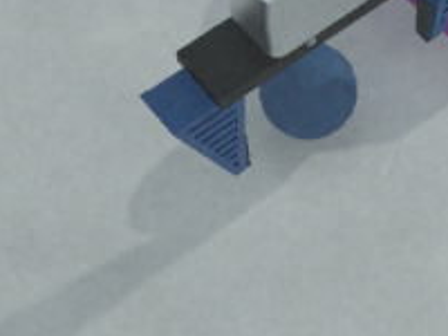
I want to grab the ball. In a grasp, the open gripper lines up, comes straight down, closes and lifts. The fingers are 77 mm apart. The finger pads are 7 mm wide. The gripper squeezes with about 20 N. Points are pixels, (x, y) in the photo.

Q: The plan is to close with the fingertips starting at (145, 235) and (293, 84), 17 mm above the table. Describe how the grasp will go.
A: A finger hits the ball on the way in.
